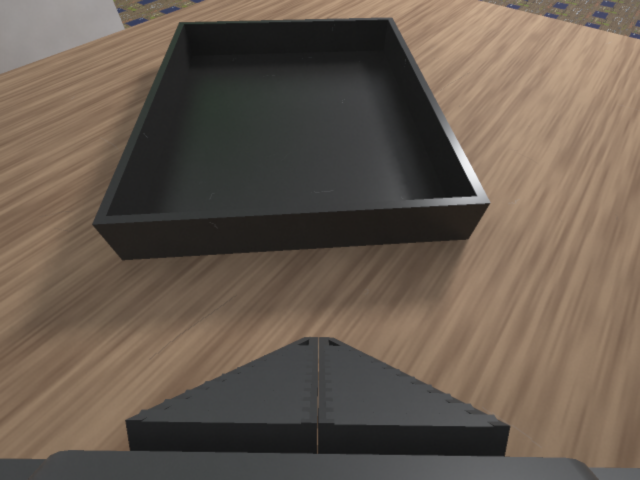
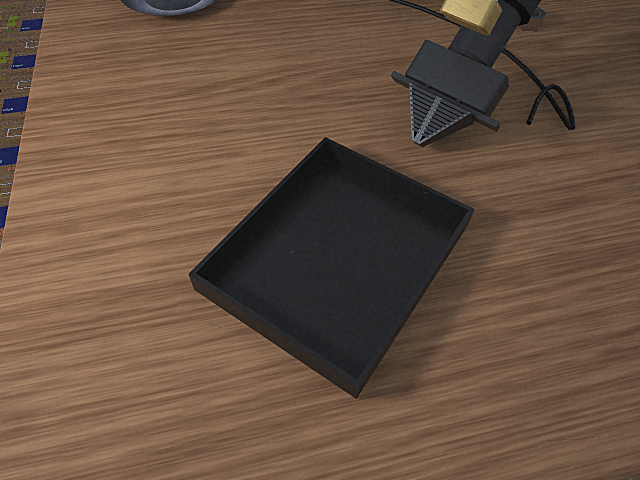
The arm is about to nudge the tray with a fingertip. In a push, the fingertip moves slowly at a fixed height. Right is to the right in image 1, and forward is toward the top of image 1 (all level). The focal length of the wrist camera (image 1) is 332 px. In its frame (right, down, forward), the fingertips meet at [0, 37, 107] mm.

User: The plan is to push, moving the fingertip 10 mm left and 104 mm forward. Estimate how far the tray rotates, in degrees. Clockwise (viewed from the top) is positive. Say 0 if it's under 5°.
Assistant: 0

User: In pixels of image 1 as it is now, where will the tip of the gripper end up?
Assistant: [299, 150]

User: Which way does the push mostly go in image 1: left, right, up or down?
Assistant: up

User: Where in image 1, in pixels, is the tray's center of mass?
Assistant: [292, 116]

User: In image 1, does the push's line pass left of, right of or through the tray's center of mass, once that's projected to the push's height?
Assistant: Through it

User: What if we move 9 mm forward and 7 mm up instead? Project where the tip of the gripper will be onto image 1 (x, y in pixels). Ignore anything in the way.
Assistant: [318, 320]
